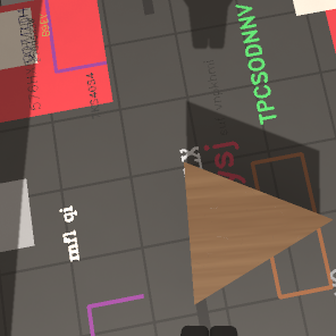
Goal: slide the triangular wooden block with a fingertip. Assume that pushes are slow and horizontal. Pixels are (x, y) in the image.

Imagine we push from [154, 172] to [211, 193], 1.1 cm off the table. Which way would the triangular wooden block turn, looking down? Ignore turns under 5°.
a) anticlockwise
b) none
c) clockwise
c
